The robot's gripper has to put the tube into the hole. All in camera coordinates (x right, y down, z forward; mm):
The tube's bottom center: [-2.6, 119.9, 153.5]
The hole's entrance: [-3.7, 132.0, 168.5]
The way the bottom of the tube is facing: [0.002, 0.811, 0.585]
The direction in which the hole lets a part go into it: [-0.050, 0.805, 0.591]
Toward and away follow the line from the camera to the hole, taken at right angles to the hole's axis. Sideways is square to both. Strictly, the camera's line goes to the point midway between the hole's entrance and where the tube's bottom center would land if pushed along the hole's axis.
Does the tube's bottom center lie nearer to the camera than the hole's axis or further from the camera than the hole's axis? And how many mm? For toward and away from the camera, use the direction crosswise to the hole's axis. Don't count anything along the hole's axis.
nearer, 4.8 mm

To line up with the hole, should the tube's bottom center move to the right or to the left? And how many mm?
left, 0.8 mm

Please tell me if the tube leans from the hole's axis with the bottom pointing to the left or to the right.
right
